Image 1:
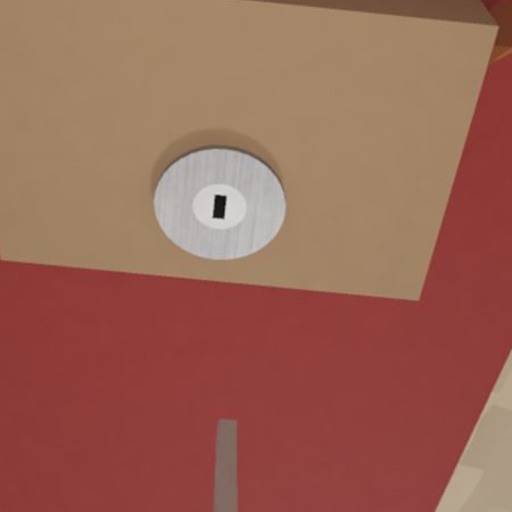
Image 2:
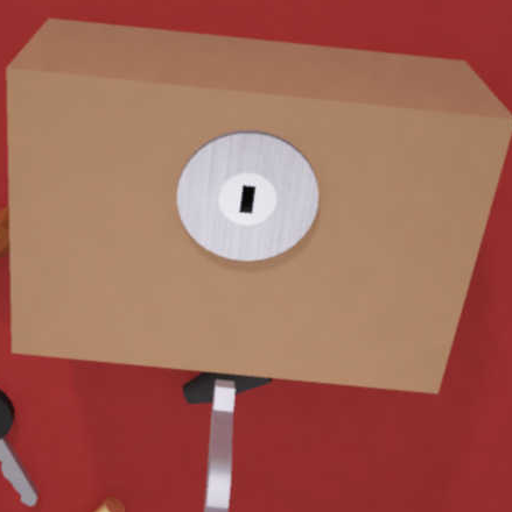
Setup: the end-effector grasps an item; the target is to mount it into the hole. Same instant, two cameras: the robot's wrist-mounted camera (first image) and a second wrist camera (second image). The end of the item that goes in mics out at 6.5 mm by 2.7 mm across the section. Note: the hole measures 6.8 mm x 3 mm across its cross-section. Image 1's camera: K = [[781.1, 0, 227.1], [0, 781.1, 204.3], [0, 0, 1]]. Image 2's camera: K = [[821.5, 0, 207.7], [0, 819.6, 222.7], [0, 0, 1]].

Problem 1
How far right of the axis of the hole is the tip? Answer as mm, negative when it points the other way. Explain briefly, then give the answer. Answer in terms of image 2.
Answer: Tip at (224, 384), hole at (247, 199)
Gap along the axis ≈ 64.8 mm
Pushed straight in, it lands at (228, 197)
Its miss has a component of 19.2 px left
Scale that way ≈ 4.59 px/mm
Offset = 19.2 / 4.59 = 4.2 mm
=> -4.2

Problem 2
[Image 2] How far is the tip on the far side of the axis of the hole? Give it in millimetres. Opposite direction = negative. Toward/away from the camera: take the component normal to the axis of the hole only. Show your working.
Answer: Image 2: tip at (224, 384), hole at (247, 199)
Image 1: tip at (226, 424), hole at (219, 206)
Let g be the gap along the axis, d the offset away from image 2's camera, and s the offset to the right in image 2
s ≈ -4.2 mm
In image 2 it looks 27.4 mm out along the axis: 0.43 g + 0.9 d + 0.02 s = 27.4
In image 1 it looks 35.6 mm out along the axis: 0.55 g - 0.83 d + 0.09 s = 35.6
Solving: g = 64.8 mm, d = -0.4 mm
=> -0.4

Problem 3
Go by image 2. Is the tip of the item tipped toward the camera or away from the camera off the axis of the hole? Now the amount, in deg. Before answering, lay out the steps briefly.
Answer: If it were straight, the item would be seen about 38° from end-on
It's seen about 49° from end-on
Its back end leans 49 - 38 = 11° away from the camera, so its tip points toward the camera
=> toward, 11°
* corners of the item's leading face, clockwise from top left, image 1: (218, 418), (235, 420), (233, 430), (217, 428)
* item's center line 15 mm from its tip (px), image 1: (225, 489)
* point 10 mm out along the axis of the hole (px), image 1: (217, 231)
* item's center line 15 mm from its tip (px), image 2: (218, 471)
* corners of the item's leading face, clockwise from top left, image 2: (215, 379), (234, 381), (232, 390), (214, 388)
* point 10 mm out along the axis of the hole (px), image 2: (248, 220)
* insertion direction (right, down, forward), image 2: [0.03, -0.46, 0.89]
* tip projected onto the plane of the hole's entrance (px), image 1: (237, 209)
